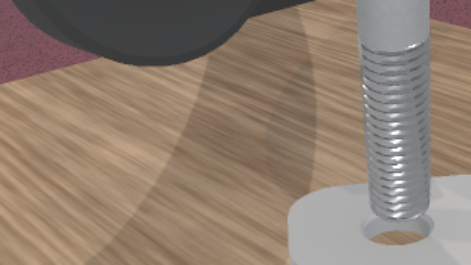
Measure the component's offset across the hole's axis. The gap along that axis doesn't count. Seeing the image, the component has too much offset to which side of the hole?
The right
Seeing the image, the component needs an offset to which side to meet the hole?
The left
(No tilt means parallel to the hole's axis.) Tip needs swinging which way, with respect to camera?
Toward the camera.
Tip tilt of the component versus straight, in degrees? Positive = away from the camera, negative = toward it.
+15.8°
